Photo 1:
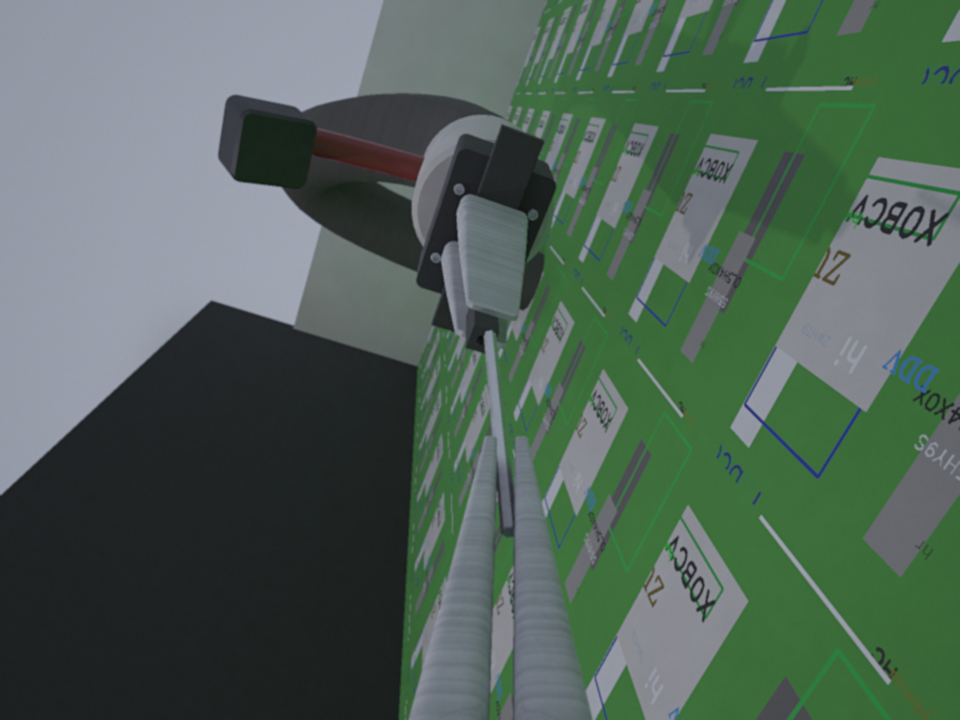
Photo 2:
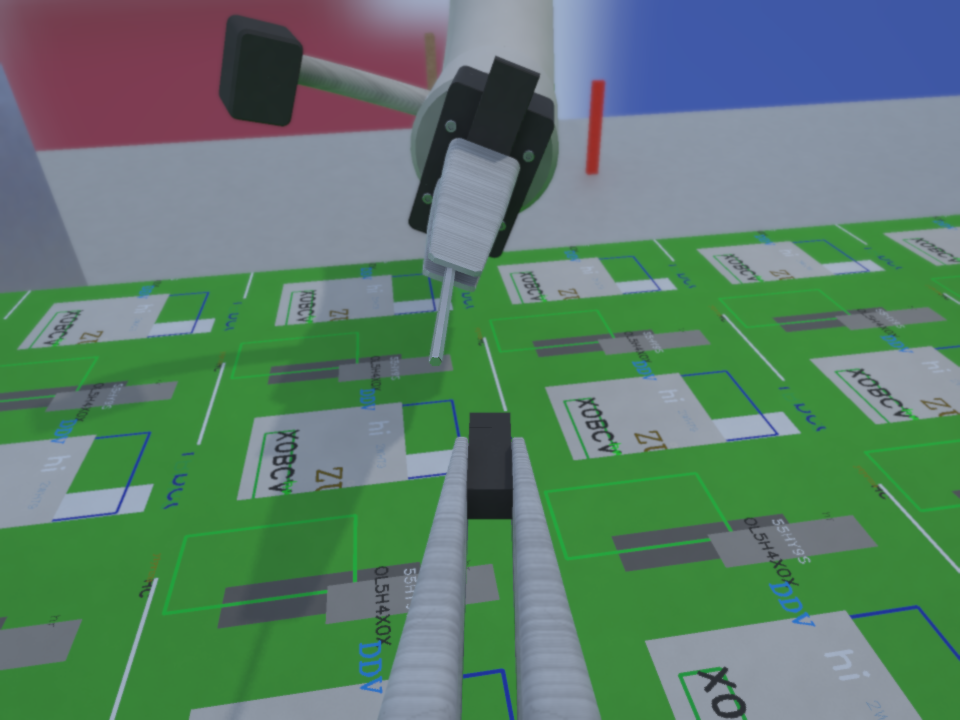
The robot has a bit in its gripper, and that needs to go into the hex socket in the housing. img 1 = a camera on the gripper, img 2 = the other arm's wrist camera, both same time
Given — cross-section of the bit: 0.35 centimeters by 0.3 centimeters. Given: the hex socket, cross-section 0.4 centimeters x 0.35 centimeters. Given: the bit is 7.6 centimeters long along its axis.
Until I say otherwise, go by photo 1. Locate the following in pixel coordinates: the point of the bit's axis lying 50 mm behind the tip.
(501, 446)
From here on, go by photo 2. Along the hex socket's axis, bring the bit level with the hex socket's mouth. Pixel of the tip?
(428, 417)
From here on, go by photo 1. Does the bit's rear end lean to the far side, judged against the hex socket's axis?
Yes
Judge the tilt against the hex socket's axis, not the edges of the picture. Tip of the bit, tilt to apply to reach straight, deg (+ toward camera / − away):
-2°
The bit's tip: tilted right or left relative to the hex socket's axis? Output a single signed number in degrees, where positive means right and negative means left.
-2
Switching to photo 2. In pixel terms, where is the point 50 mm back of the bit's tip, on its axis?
(448, 278)
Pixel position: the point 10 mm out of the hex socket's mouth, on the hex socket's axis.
(490, 400)
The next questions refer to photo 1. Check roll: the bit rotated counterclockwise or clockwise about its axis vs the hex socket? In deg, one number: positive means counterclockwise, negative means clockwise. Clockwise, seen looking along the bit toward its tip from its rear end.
+1
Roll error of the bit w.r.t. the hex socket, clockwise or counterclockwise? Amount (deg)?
Counterclockwise, 1°
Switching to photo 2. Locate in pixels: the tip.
(435, 361)
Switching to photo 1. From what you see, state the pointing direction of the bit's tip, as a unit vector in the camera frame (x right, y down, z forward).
[-0.04, -0.53, 0.85]
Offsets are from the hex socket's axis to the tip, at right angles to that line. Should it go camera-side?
No.
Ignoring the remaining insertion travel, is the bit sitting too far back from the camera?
No.
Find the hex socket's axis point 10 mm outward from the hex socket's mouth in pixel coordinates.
(482, 355)
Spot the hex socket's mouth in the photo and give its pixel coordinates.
(482, 340)
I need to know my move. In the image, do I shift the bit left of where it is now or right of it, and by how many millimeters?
Left of it, 2 mm
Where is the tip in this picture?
(489, 335)
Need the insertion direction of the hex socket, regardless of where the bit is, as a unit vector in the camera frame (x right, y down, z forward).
[-0.01, -0.51, 0.86]
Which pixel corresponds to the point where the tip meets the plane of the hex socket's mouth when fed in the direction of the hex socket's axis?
(488, 301)
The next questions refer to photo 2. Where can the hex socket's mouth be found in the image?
(489, 427)
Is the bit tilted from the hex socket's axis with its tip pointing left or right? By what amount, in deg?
Left, 1°
